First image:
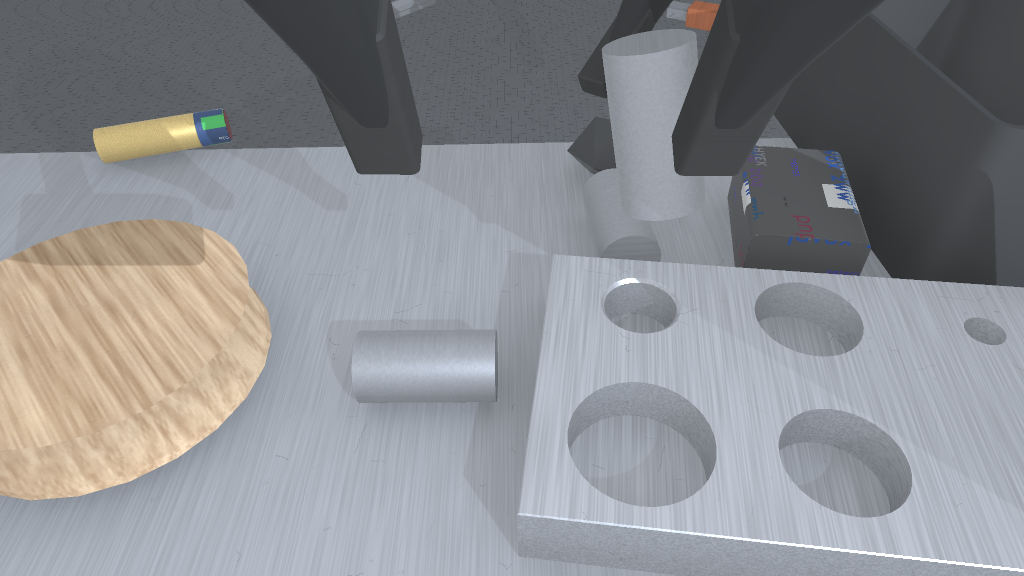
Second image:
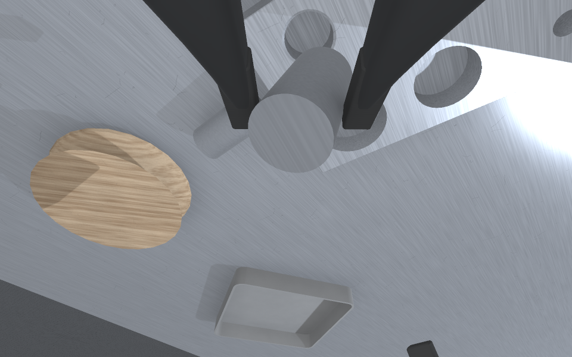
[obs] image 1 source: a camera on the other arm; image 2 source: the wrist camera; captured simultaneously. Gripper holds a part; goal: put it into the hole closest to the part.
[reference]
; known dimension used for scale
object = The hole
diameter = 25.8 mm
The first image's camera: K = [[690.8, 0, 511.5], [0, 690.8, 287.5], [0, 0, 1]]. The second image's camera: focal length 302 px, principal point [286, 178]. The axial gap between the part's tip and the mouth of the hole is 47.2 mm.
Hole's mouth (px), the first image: [640, 304]
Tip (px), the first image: [662, 201]
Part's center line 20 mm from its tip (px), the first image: [657, 139]
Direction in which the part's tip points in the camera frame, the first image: [0.19, 0.84, 0.50]
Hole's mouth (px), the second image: [308, 39]
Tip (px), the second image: [321, 79]
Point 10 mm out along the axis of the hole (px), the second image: [309, 45]
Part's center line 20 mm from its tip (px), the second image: [310, 98]
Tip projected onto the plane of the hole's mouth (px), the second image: [314, 42]
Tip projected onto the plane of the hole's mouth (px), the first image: [645, 310]

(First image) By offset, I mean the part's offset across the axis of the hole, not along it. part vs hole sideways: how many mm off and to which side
2.0 mm, right

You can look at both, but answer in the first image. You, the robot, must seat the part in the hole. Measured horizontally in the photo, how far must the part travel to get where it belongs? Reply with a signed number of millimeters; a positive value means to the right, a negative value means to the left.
-2.0 mm

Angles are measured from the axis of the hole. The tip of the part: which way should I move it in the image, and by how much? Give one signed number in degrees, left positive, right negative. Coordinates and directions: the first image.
13°

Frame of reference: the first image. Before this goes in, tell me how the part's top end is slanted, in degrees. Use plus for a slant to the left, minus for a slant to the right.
+13°

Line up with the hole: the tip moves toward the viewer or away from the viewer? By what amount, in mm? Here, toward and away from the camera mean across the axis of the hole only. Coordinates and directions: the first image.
Away, 2.6 mm

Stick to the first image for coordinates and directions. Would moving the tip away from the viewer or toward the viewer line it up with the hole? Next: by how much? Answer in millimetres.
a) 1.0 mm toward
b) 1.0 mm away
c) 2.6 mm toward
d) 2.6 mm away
d

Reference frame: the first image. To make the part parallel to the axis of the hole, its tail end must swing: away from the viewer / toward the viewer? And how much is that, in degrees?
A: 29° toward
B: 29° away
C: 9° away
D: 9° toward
D

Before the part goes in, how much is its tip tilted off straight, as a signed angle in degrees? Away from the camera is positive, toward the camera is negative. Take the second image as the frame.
+7°
